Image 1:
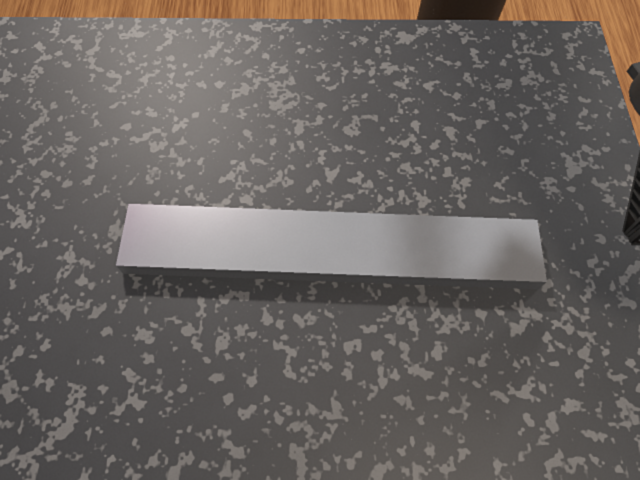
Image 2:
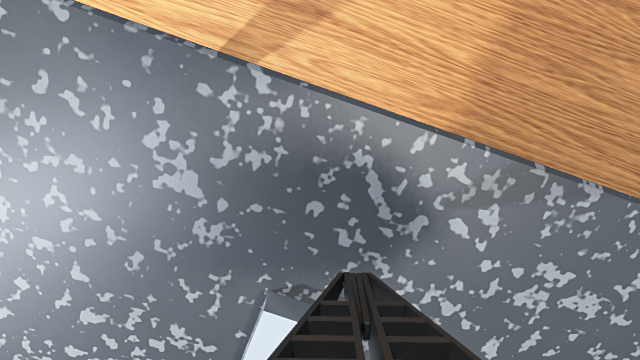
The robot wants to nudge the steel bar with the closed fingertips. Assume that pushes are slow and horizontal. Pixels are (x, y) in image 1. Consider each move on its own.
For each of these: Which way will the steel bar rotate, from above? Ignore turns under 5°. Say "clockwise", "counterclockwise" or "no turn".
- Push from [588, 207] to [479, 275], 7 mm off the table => clockwise
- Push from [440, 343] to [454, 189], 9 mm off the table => counterclockwise
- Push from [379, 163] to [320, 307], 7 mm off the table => clockwise
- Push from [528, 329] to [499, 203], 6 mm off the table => counterclockwise
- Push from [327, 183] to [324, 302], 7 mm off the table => counterclockwise
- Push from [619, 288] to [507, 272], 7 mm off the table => no turn
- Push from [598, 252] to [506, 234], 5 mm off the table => no turn
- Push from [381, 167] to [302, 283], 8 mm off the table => no turn
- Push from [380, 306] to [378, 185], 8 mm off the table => counterclockwise
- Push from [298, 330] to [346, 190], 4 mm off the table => clockwise
